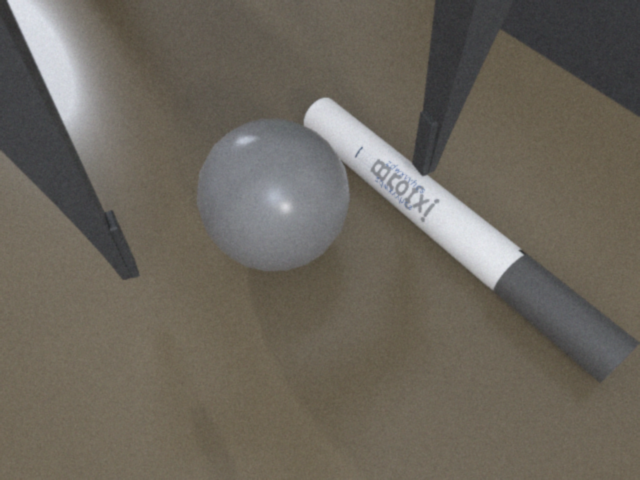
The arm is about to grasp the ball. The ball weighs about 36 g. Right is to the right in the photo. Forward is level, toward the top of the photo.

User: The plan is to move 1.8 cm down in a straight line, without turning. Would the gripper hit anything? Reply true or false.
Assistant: true
